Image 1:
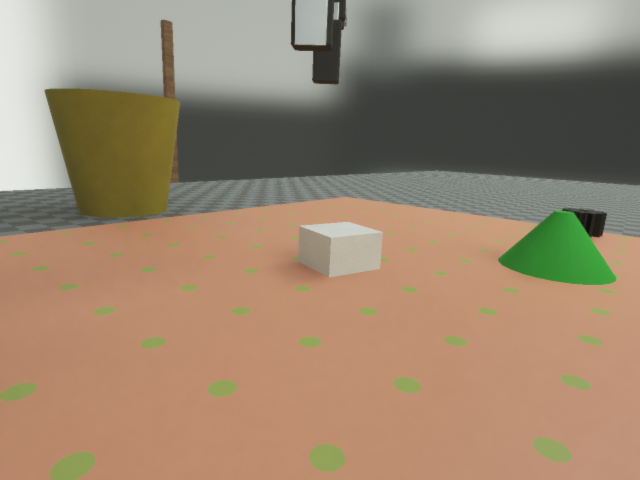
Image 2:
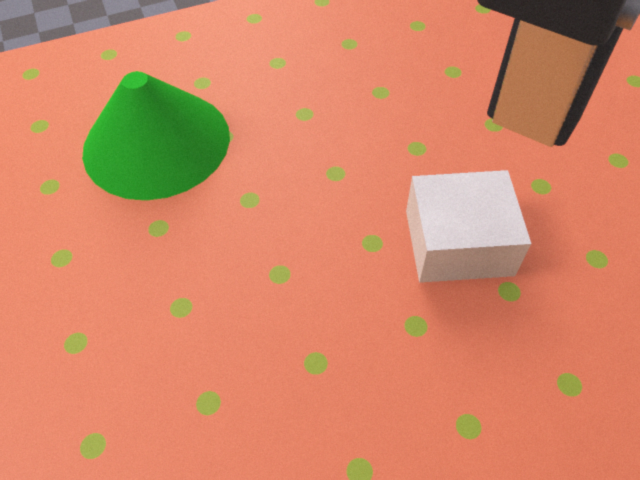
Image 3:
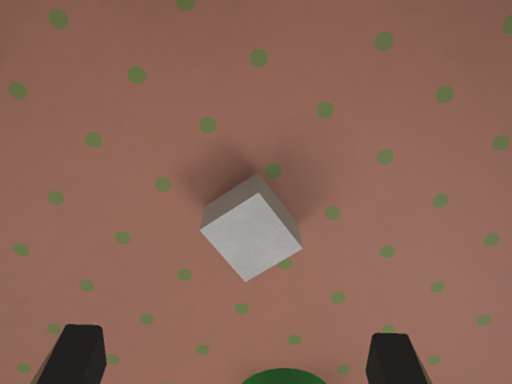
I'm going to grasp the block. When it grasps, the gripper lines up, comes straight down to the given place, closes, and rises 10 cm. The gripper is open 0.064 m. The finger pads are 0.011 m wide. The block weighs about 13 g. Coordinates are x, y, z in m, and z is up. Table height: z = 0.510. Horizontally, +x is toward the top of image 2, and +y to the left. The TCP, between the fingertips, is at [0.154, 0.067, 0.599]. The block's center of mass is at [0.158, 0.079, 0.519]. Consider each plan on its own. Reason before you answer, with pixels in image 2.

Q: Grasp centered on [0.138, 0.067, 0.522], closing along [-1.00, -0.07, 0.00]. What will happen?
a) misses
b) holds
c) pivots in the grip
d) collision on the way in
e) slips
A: Open fingertips: [490, 189] and [549, 384]
Their height above the table: 0.012 m
Way in: a finger hits the block at [472, 173].
Answer: d

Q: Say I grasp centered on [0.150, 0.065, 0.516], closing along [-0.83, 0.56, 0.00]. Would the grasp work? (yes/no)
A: Open fingertips: [465, 333] and [551, 184]
Their height above the table: 0.006 m
Way in: clear.
The fingers overlap it by 0.012 m from their tips.
They meet a corner or a slope.
That's too steep for friction to hold.
Answer: no

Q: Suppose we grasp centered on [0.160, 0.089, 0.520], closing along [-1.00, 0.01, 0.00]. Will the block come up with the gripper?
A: Open fingertips: [440, 313] and [420, 144]
Their height above the table: 0.010 m
Way in: clear.
The fingers overlap it by 0.009 m from their tips.
Width at the pads: 0.027 m
Once gripped, the pads press on it head-on.
Weight: about 13 g
Center of mass: [463, 226], 0.011 m horizontally from the middle of where it's gripped
The pads can hold that.
Answer: Yes.
